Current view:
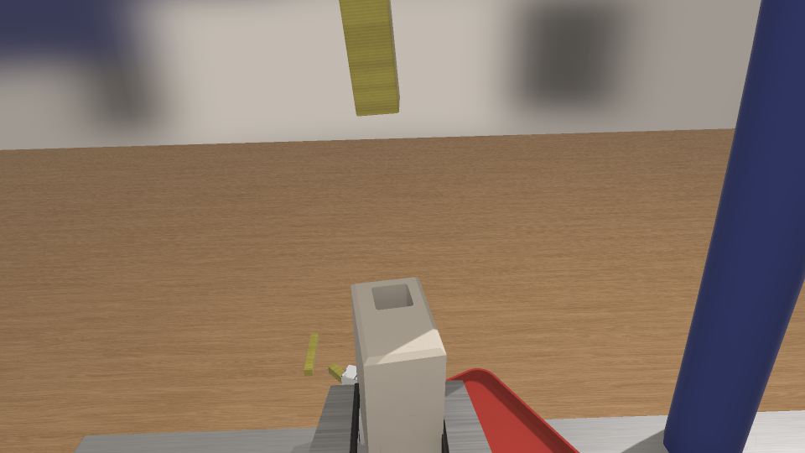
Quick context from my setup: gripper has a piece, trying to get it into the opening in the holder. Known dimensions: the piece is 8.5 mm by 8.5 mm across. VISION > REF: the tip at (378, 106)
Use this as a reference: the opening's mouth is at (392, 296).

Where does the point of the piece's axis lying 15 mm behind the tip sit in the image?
(369, 30)

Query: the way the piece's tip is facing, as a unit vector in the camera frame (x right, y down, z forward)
[0.09, 0.81, 0.58]

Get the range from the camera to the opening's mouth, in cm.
13.1 cm

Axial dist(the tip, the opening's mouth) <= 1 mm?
No

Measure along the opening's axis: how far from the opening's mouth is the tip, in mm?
48.1 mm

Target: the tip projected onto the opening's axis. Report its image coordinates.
(387, 106)

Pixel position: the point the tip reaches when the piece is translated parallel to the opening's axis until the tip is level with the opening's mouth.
(384, 297)

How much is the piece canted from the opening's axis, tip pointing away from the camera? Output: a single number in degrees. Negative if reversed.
5.7

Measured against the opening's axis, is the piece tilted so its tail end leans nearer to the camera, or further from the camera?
Nearer

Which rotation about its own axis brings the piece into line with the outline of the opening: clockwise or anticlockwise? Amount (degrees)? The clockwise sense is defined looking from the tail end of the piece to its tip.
Anticlockwise, 11.7 degrees

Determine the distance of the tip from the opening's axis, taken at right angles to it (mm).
1.8 mm
